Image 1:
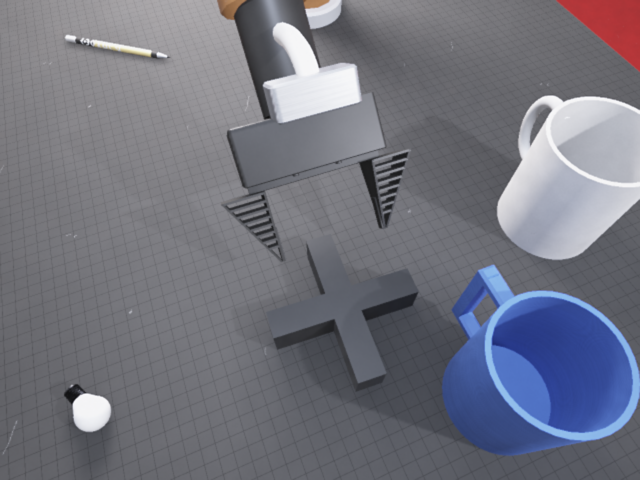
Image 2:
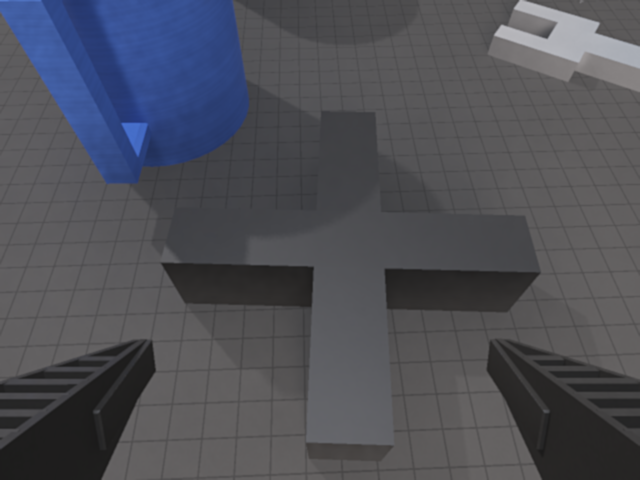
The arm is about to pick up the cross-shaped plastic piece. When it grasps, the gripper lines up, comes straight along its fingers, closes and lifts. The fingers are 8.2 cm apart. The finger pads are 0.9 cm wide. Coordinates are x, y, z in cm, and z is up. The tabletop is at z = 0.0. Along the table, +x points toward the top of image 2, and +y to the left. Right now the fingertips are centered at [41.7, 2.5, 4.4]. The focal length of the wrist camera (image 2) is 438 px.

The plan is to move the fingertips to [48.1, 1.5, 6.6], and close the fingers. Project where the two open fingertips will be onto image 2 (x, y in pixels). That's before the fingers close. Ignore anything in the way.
[211, 109] and [499, 109]

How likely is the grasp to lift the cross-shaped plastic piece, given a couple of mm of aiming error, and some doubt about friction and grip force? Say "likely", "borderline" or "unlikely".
unlikely

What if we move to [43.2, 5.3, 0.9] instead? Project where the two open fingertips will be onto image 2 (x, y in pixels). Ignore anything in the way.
[113, 346] and [360, 345]

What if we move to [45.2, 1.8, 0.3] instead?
[230, 301] and [453, 301]

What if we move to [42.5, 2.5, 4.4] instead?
[161, 324] and [481, 324]

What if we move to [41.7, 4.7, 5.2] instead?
[49, 343] and [403, 343]

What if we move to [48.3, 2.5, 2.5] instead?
[209, 196] and [432, 195]
